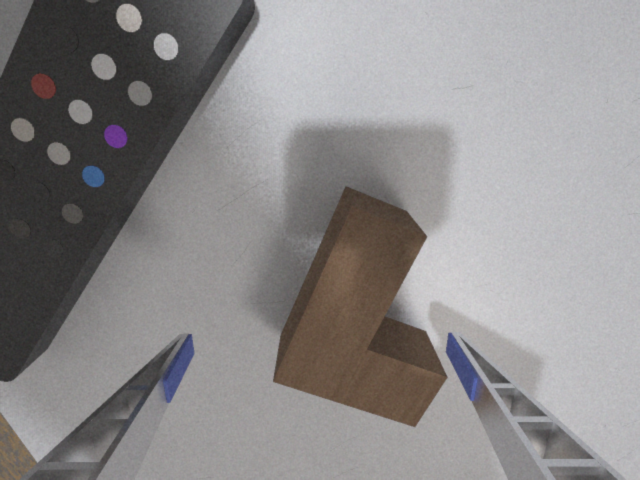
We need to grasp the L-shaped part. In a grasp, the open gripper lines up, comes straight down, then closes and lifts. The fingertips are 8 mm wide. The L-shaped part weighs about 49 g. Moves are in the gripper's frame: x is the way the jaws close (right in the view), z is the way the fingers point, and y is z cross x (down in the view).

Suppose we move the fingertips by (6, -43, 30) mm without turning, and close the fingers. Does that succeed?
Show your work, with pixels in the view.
Open fingertips: (222, 191) and (450, 190)
Their height above the table: 9 mm
Way in: clear.
The fingers overlap it by 21 mm from their tips.
They meet a corner or a slope.
That's too steep for friction to hold.
Answer: No
